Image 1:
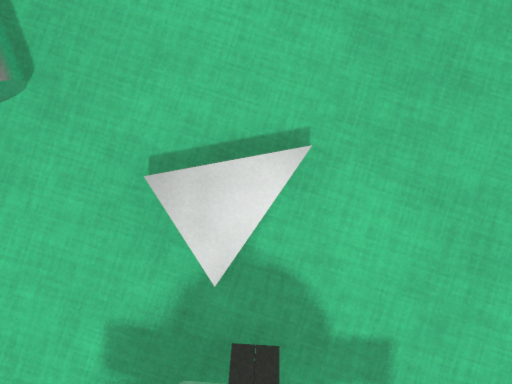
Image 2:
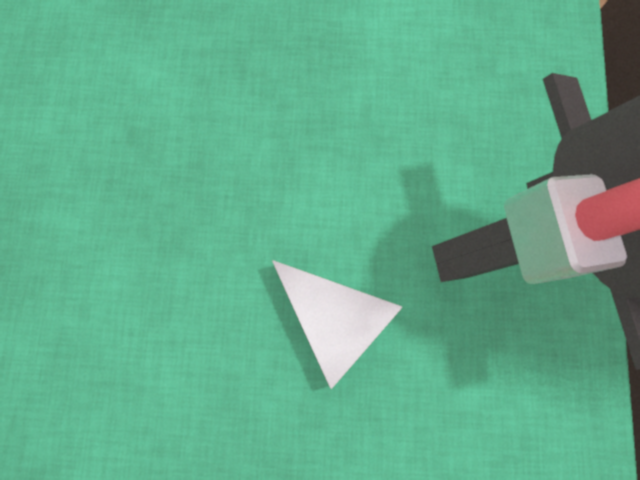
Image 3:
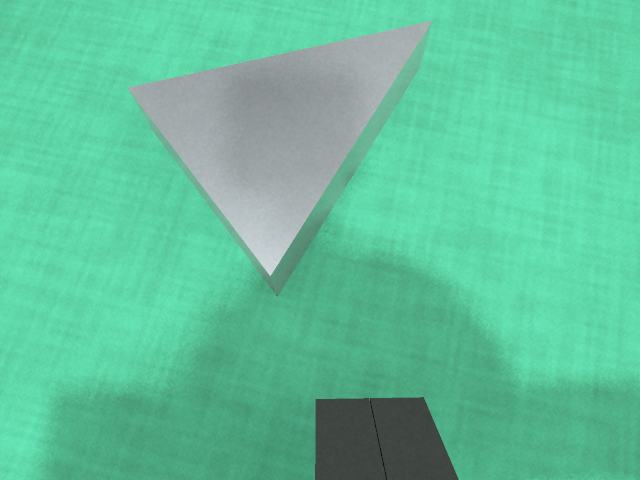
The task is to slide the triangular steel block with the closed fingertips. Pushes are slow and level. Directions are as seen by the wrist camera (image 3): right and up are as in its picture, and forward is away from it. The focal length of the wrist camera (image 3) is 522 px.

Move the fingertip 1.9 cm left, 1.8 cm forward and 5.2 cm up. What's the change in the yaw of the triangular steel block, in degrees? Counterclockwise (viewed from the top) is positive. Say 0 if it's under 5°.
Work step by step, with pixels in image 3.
The push goes from [369, 448] to [282, 207].
In image 3, it goes mostly up.
The center of mass is at [282, 140].
The push's line passes left of the center of mass.
Pushing up, left of the center of mass, turns it clockwise.
Answer: -30
